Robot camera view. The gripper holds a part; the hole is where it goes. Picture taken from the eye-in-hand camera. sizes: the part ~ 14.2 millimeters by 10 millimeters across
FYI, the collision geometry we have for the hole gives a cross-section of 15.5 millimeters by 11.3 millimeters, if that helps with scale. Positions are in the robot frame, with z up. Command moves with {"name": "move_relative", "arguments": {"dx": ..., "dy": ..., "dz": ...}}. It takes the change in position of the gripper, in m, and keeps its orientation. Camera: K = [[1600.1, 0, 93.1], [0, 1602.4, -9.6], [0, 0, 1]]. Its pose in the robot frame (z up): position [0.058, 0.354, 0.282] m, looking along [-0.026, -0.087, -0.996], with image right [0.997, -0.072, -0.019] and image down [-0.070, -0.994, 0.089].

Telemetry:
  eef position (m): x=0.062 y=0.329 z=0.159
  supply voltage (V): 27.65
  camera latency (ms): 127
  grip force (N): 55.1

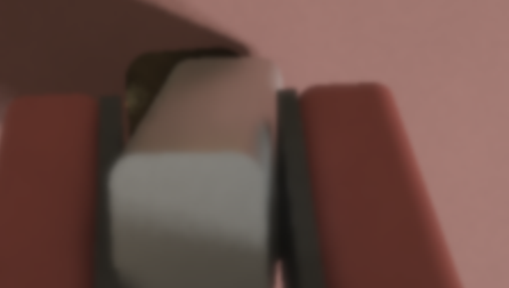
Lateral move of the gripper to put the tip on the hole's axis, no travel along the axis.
{"name": "move_relative", "arguments": {"dx": -0.003, "dy": 0.000, "dz": 0.000}}
